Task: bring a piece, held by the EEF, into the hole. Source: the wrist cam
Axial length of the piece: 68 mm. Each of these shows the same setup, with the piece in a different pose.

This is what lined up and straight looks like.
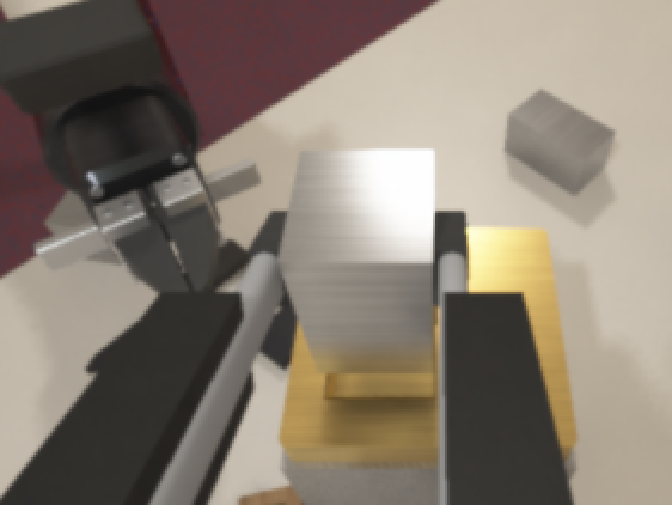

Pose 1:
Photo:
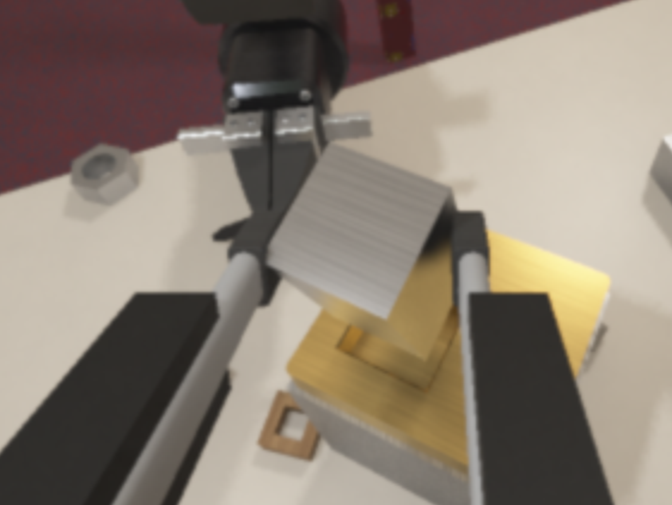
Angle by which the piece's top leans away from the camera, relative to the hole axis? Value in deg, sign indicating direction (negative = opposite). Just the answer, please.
-10
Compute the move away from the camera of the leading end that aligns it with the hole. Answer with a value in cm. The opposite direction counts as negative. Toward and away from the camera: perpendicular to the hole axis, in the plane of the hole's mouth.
-0.2
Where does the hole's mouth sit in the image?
(404, 324)

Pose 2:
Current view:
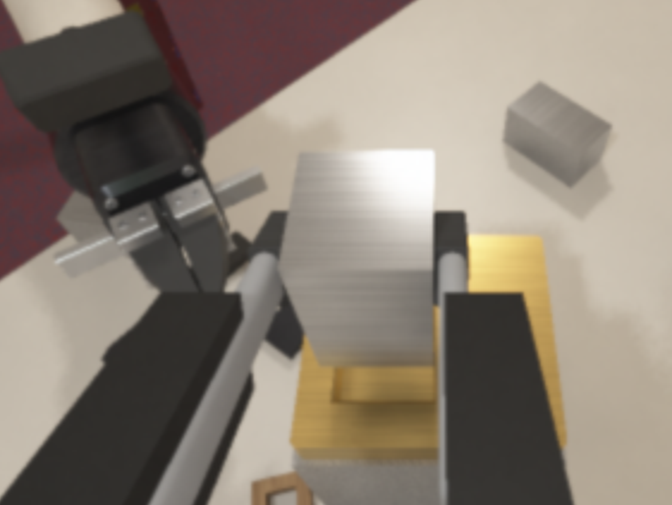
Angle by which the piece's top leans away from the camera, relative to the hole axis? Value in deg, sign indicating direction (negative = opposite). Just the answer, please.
0
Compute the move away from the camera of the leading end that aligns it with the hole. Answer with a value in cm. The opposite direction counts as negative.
0.0
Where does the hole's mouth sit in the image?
(386, 351)

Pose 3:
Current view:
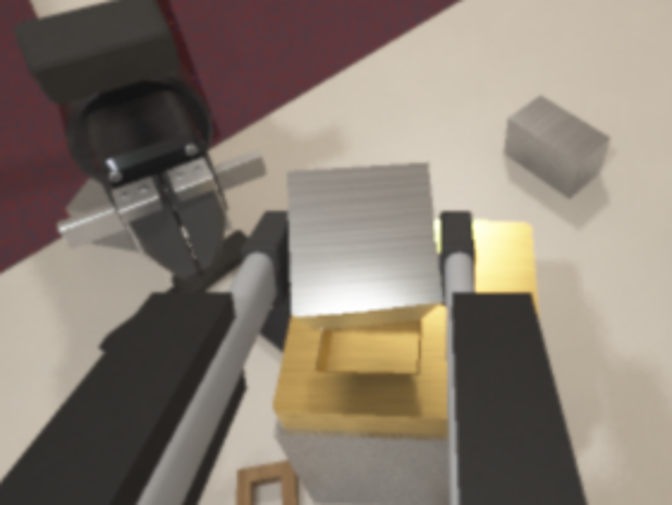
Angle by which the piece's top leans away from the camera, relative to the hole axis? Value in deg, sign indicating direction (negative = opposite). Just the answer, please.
-26
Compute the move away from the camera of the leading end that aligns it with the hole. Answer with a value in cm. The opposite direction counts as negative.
-0.4
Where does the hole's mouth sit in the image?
(372, 325)

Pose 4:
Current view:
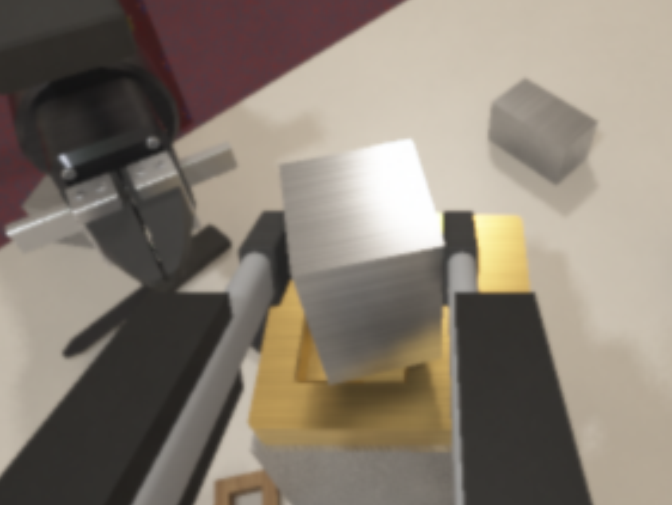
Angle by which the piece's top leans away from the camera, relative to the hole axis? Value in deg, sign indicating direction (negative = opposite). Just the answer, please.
1
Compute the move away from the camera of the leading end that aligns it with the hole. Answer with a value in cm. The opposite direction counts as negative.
0.7
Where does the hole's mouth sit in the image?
(355, 330)

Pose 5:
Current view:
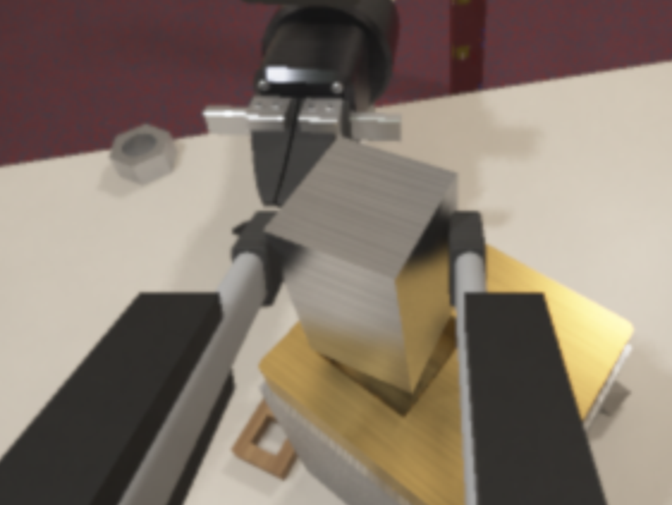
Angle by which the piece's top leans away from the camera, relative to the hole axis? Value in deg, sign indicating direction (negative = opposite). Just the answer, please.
1
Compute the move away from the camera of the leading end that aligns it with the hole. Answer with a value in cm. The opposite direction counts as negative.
-0.2
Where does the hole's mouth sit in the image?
(394, 339)

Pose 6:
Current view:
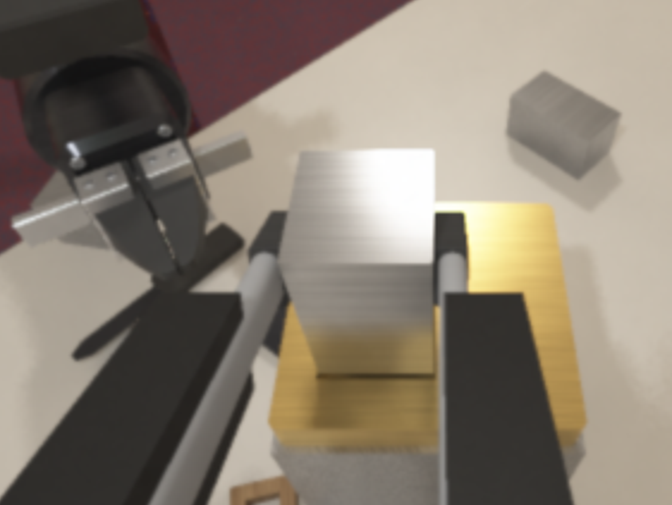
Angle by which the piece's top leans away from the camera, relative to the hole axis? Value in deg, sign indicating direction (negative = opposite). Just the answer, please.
0
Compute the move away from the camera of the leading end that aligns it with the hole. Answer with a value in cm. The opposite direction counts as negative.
0.0
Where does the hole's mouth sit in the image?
(380, 324)

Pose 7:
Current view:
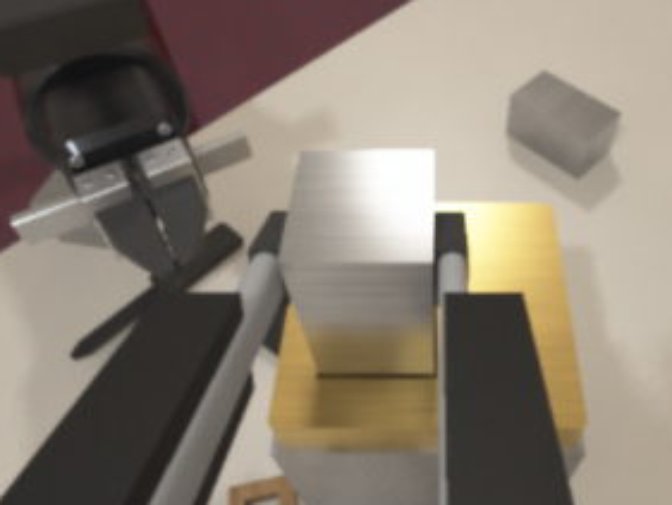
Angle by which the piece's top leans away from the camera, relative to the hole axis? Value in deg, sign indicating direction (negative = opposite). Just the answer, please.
0
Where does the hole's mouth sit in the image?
(380, 323)
